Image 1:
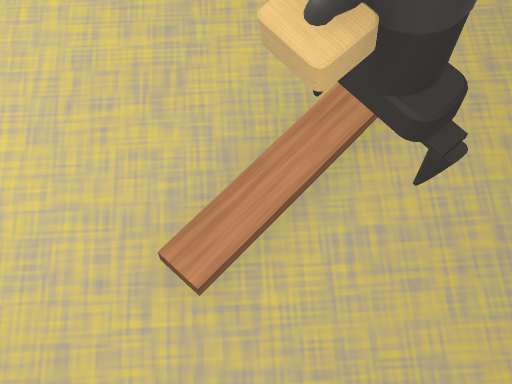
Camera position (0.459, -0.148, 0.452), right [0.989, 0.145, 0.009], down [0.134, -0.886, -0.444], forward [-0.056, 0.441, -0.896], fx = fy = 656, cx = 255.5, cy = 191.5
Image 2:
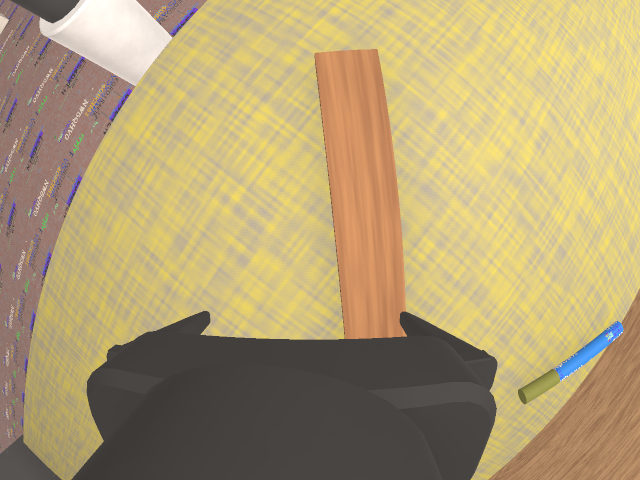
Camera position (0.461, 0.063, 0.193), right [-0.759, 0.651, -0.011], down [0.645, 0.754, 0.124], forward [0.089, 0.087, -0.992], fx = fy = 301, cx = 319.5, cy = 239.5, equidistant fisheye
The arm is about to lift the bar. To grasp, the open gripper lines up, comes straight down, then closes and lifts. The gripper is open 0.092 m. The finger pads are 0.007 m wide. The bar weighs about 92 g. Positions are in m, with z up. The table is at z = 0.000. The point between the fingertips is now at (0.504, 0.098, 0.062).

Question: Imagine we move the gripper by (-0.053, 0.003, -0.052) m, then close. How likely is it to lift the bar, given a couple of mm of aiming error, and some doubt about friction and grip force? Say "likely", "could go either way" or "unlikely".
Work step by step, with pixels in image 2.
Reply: Open fingertips: (301, 238) and (444, 237)
Their height above the table: 0.009 m
Way in: clear.
The fingers overlap it by 0.006 m from their tips.
Width at the pads: 0.040 m
Once gripped, the pads press on it about 5° from head-on.
Weight: about 92 g
Center of mass: (367, 236), 0.001 m horizontally from the middle of where it's gripped
The pads can hold that.
Answer: likely

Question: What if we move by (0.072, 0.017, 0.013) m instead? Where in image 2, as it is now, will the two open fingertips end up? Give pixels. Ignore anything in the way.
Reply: (148, 412) and (307, 432)

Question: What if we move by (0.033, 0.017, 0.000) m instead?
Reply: (195, 373) and (368, 379)

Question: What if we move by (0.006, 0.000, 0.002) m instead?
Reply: (201, 325) and (391, 327)

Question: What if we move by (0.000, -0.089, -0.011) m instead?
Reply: (120, 185) and (279, 174)
